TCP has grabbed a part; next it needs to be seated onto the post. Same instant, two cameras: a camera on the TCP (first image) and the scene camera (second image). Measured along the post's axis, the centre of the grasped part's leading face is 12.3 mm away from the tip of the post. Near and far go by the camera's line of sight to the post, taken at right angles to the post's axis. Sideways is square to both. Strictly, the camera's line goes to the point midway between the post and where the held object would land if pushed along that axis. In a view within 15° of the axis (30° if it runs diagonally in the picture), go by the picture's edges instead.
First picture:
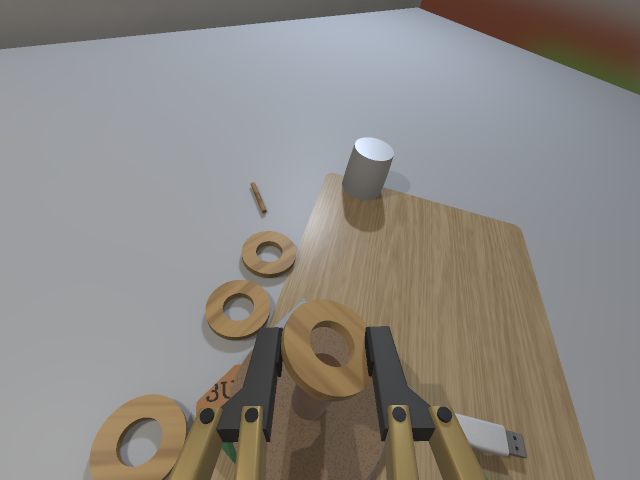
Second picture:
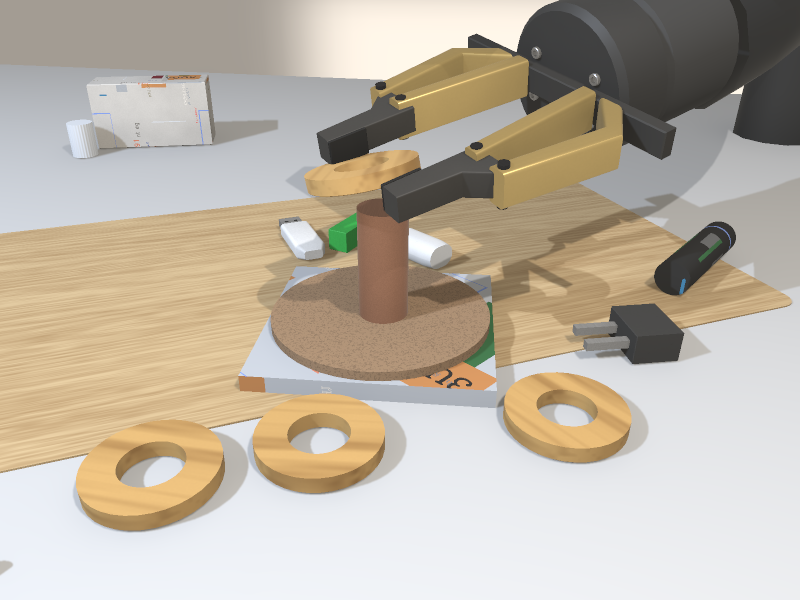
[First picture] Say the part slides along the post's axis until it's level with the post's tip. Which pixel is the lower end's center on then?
(322, 358)

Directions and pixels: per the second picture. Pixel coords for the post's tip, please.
(382, 207)

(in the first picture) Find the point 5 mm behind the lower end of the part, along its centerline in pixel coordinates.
(331, 343)

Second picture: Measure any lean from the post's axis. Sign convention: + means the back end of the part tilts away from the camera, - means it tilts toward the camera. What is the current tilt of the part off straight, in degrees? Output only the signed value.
+7

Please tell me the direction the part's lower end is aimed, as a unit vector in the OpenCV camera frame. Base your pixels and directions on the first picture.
[-0.35, 0.67, 0.65]

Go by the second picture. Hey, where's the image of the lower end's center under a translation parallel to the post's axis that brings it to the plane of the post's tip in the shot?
(365, 211)

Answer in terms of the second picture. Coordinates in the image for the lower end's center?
(364, 180)

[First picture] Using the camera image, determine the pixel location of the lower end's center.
(327, 348)

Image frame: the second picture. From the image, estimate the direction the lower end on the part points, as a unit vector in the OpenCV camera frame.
[0.18, 0.91, 0.36]

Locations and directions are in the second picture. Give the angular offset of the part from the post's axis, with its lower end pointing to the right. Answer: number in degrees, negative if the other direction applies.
11

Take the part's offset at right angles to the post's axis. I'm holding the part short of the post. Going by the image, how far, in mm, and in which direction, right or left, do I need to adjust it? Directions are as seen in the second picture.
6.9 mm, right

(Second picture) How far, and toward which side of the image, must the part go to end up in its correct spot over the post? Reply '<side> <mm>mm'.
right 6.9mm

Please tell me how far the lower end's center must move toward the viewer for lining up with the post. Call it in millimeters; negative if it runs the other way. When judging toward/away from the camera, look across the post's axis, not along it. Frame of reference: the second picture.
-4.1

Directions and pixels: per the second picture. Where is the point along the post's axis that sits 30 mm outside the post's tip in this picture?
(382, 130)

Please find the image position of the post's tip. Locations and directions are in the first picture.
(322, 375)

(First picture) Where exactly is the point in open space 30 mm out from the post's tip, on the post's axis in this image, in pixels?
(335, 352)

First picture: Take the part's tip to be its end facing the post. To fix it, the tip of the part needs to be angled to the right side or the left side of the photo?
It needs to be angled to the right side.

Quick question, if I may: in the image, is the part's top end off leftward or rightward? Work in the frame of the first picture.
It is off 7° rightward.

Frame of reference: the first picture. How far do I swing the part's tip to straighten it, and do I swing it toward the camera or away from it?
10°, away from the camera
